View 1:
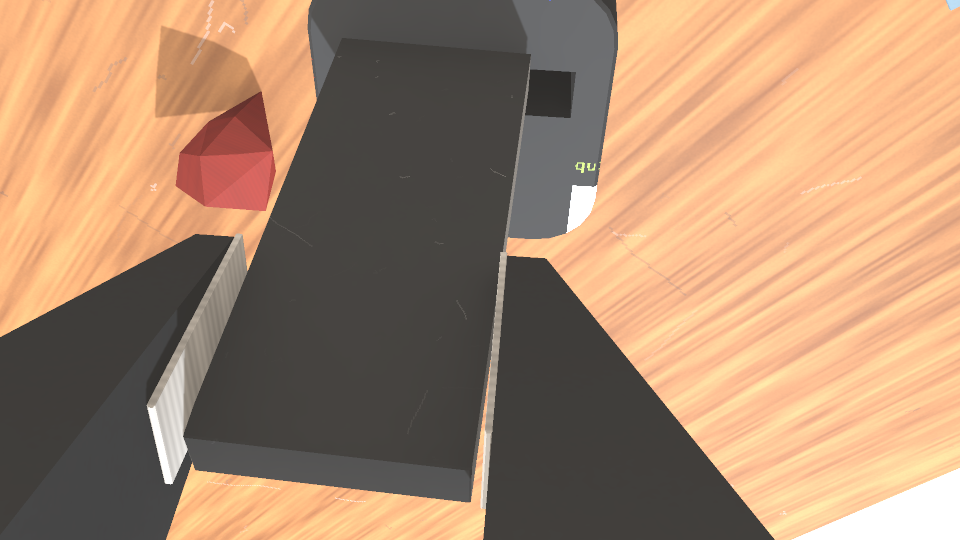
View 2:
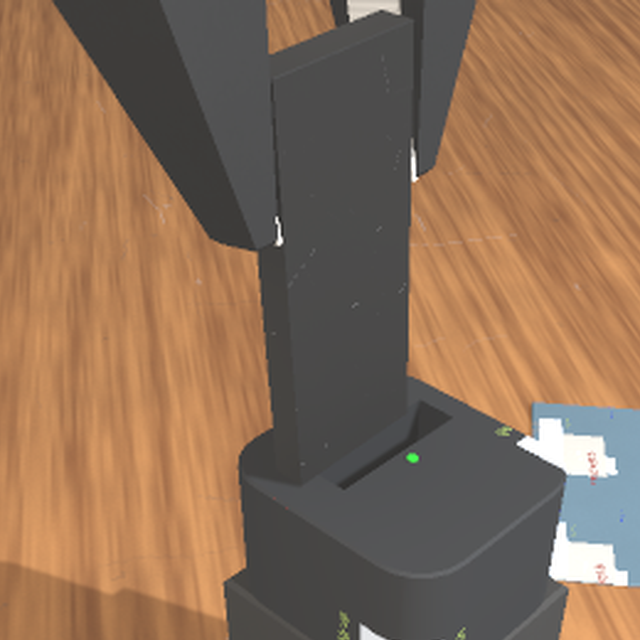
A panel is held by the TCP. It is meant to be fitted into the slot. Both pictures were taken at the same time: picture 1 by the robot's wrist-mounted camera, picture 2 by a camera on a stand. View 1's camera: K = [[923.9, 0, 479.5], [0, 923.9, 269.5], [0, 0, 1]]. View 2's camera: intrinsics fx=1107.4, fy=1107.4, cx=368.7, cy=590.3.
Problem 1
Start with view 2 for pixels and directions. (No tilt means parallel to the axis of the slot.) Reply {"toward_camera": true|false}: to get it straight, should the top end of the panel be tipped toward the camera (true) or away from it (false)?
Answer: {"toward_camera": false}
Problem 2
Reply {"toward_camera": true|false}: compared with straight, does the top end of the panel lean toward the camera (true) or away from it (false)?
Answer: {"toward_camera": true}
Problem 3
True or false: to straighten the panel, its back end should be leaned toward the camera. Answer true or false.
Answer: false
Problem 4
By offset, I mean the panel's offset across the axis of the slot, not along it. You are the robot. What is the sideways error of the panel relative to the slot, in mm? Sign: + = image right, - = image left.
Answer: -7.3 mm
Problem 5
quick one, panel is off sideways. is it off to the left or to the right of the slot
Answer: to the left
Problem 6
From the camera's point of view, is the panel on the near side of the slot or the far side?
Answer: The near side.
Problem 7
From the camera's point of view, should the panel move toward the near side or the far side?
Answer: Toward the far side.
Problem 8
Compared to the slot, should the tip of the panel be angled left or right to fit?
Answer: Left.
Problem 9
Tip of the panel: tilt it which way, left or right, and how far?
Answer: 2° to the left
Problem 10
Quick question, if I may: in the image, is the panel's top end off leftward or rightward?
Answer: It is off 2° leftward.
